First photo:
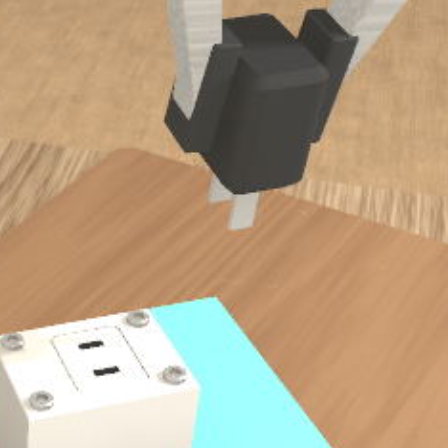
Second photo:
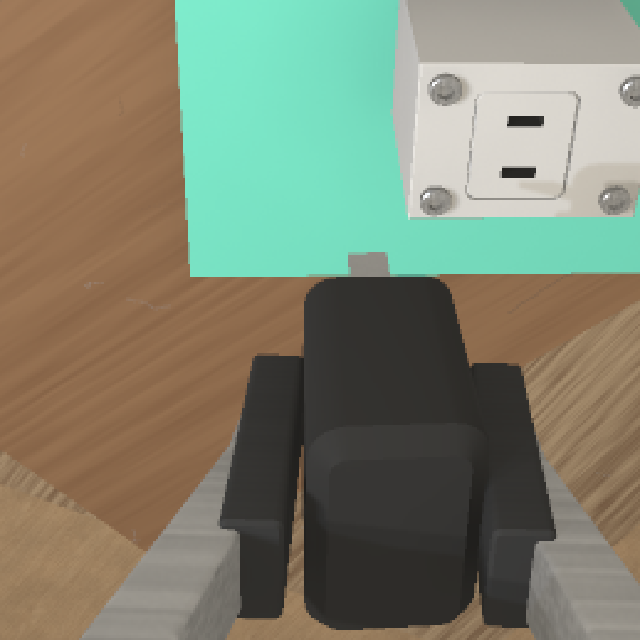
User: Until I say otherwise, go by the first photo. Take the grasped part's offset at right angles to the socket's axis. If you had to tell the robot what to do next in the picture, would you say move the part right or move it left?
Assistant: I'd say move it left.
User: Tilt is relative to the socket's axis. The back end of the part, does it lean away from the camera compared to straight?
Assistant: No
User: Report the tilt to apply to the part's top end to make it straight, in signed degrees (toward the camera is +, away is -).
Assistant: -5°
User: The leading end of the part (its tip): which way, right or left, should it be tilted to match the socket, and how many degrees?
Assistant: Right, 2°
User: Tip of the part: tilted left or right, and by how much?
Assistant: Left by 2°
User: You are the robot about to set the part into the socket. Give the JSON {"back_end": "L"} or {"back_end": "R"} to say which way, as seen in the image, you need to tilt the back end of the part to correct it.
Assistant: {"back_end": "L"}
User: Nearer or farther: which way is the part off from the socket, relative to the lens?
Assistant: Farther
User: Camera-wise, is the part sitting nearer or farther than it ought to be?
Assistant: farther
